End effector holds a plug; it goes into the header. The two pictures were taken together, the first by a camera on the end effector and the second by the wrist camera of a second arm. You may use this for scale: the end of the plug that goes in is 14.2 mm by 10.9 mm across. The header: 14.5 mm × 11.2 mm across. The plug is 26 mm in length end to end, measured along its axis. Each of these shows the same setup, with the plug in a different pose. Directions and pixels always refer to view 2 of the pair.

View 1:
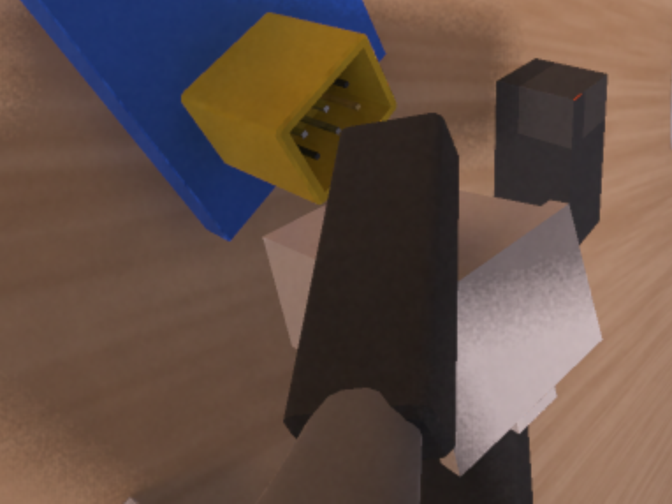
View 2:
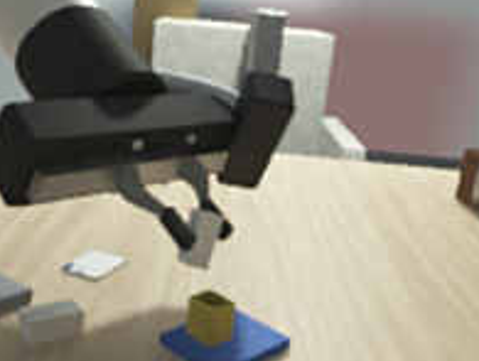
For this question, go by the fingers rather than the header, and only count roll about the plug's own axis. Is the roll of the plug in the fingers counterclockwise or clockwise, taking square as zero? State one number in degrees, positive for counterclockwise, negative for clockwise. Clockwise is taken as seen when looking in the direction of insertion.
-24
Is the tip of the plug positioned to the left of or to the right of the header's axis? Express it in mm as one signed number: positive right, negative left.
-11
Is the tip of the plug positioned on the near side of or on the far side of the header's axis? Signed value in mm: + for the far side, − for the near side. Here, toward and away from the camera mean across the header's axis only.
+10
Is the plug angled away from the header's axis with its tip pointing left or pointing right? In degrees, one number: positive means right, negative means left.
-11
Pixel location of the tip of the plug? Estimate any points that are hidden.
(191, 265)
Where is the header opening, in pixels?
(212, 299)
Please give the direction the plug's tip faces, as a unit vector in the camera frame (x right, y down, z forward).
[-0.29, 0.96, -0.04]

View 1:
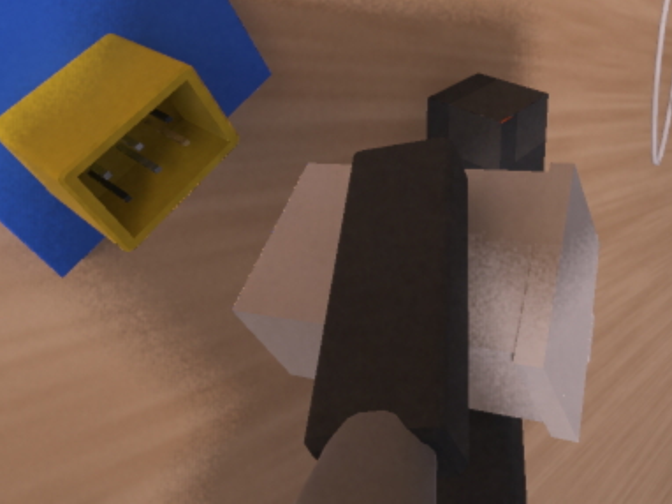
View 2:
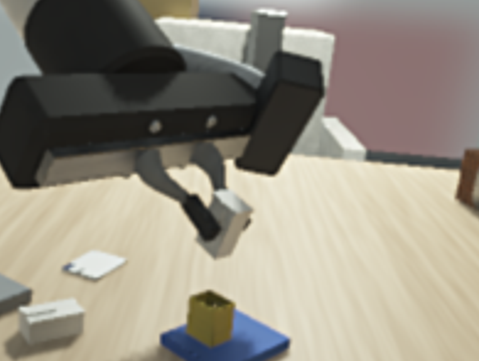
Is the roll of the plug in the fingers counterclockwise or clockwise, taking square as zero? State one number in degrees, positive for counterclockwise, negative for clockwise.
0
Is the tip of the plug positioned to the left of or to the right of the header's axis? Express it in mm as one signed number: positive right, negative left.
-2
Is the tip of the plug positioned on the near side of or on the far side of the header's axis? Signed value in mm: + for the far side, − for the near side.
0
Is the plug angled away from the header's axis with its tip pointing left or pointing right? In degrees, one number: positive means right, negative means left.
-15
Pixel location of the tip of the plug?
(212, 248)
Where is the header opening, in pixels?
(212, 299)
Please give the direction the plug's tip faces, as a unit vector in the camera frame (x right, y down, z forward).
[-0.34, 0.83, 0.45]

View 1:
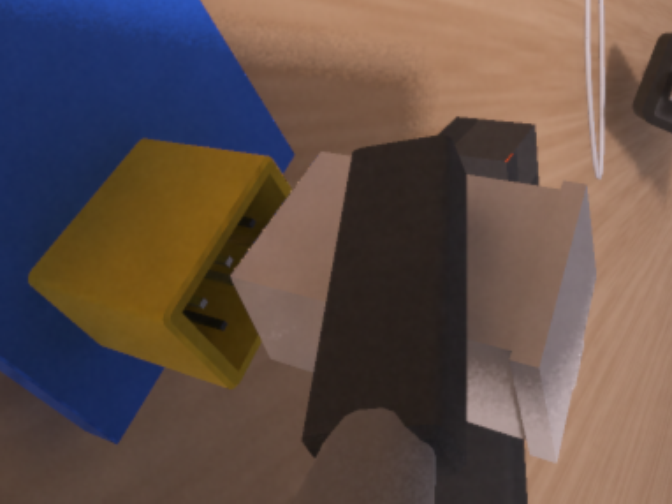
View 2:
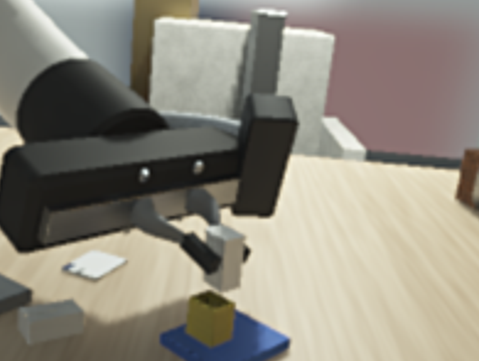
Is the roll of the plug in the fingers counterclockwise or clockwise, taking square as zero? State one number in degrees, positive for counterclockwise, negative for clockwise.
-9
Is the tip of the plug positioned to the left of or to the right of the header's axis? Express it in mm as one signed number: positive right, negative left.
+3
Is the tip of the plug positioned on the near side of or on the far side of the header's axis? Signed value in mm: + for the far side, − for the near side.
+3
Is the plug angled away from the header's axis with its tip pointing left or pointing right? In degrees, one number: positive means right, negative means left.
+1
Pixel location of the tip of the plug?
(221, 284)
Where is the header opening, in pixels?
(212, 299)
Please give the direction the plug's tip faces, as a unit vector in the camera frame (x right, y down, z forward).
[-0.06, 0.95, 0.31]

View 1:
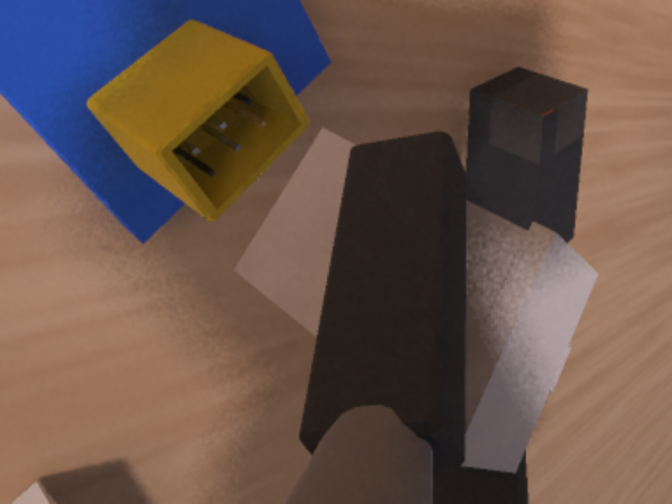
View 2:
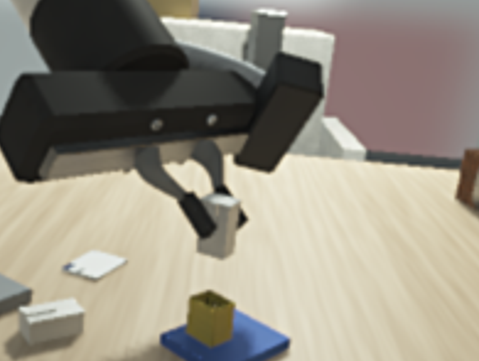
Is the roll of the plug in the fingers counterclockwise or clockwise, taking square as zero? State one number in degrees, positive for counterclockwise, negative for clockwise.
+17
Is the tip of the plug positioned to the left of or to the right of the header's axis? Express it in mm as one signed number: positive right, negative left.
-1
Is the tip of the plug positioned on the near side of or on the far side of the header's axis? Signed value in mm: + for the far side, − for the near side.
+6
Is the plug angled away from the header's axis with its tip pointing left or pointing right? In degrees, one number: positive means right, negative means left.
0
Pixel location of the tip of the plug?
(215, 253)
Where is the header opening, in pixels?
(212, 299)
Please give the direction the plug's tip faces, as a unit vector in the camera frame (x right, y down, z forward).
[-0.09, 0.96, 0.28]

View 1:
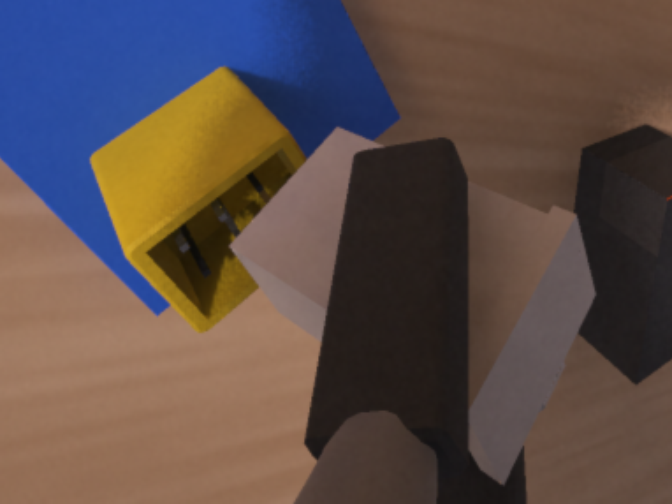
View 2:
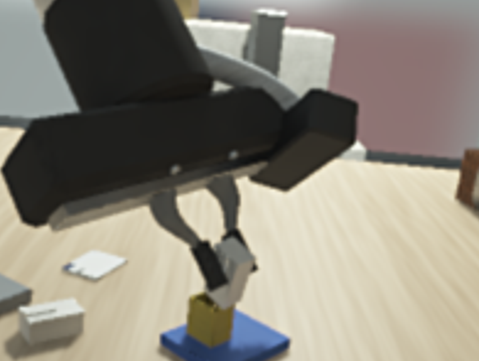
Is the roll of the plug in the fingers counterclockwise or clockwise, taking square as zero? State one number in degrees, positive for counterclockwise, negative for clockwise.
-1
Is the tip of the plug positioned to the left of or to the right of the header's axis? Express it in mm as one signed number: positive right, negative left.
+4
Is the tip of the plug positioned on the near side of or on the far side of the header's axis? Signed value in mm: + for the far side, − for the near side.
-3
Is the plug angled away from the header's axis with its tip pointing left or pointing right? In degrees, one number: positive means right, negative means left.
-9
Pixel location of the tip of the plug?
(221, 296)
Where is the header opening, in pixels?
(212, 299)
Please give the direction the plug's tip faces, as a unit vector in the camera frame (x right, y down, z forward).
[-0.22, 0.83, 0.51]

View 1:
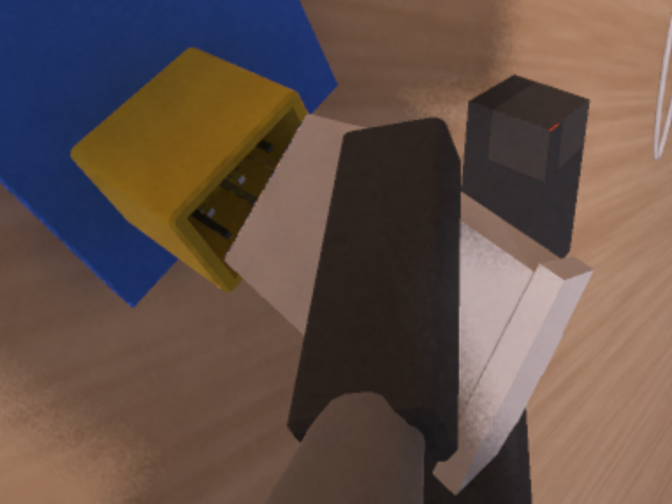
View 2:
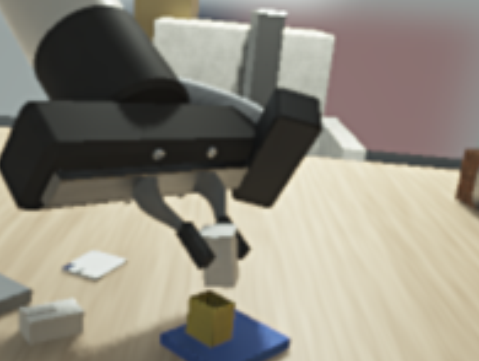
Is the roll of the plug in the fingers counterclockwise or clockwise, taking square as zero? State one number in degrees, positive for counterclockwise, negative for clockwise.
+31
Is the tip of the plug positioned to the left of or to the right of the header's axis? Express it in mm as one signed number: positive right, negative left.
+4
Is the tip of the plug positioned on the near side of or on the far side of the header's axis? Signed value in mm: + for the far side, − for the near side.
+3
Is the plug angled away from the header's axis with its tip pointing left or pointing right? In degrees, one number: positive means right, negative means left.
+10
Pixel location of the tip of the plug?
(222, 282)
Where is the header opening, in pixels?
(212, 299)
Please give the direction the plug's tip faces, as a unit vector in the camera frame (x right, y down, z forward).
[0.09, 0.94, 0.34]
